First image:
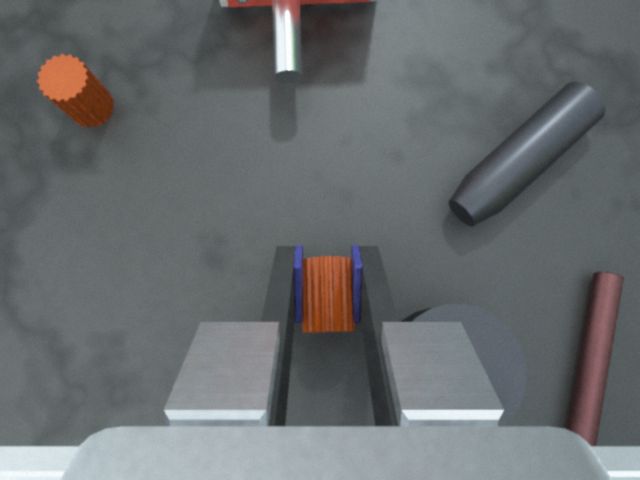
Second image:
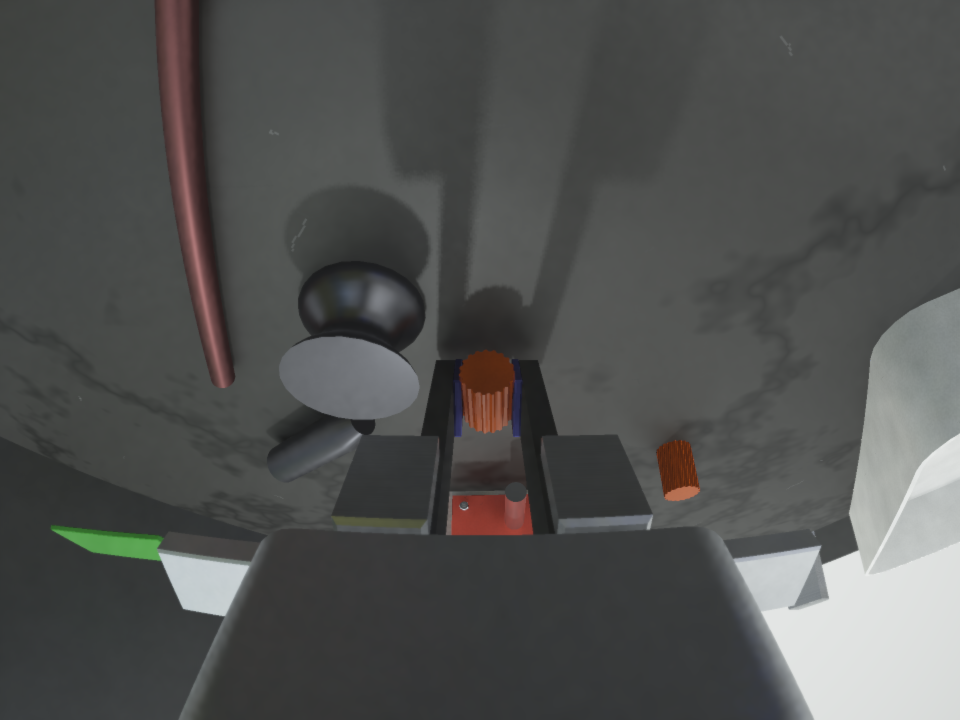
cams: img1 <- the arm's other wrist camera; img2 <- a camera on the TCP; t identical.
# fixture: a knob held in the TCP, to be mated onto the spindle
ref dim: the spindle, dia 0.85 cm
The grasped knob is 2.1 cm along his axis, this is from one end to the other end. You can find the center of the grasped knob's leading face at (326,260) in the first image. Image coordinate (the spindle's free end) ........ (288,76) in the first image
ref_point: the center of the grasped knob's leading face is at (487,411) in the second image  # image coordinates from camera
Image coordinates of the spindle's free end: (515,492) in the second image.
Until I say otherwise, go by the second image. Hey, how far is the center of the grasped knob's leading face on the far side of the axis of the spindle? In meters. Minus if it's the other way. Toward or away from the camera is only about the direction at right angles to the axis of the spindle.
0.002

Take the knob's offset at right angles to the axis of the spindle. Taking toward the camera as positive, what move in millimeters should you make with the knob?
2 mm

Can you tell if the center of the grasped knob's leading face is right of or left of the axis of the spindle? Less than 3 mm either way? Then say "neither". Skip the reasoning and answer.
Left

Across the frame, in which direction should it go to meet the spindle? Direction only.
right

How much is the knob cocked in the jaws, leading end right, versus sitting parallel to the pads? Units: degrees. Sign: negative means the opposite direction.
1

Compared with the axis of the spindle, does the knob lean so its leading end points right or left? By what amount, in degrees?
1 deg left

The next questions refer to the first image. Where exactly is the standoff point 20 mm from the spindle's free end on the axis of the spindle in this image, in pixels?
(290,139)

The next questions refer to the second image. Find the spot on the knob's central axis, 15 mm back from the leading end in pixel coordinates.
(487,383)

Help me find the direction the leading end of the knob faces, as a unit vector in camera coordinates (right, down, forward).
[0.02, 0.60, 0.80]

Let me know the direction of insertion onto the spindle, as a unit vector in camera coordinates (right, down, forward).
[0.04, 0.61, 0.79]

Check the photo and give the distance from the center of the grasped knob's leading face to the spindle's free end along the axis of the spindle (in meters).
0.056

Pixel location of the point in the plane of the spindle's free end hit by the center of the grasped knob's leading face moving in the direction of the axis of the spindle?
(491,487)

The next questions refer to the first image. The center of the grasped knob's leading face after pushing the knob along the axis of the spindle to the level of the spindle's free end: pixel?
(319,78)
